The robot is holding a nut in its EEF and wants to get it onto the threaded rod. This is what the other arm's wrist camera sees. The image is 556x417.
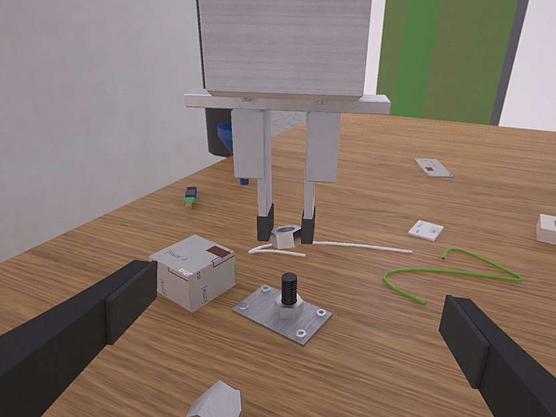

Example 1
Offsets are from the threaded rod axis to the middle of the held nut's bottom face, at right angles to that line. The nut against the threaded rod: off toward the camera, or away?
toward the camera
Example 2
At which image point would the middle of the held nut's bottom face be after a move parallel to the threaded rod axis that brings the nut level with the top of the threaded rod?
(287, 286)
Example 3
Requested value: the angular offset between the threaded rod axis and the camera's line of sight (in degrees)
56°
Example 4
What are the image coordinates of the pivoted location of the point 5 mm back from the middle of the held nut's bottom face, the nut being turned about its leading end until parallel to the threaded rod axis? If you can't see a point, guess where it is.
(288, 236)
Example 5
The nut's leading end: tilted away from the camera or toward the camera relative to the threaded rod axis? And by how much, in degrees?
Toward, 12°
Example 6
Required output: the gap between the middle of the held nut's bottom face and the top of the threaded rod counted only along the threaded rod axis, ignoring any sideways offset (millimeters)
29 mm
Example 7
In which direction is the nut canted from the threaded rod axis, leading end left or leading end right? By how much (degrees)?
Right, 9°
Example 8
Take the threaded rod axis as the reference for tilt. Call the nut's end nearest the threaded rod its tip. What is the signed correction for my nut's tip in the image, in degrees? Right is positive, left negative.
-9°
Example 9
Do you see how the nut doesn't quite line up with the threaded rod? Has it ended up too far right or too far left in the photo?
It's ended up too far left.
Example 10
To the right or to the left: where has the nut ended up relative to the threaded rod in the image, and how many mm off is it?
To the left, 1 mm
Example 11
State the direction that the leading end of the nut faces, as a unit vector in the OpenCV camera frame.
[0.13, 0.96, 0.25]
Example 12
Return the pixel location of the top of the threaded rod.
(289, 276)
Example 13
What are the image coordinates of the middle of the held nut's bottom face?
(288, 244)
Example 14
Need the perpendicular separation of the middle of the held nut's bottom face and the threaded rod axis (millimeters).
10 mm
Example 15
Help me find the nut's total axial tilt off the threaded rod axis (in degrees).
14°
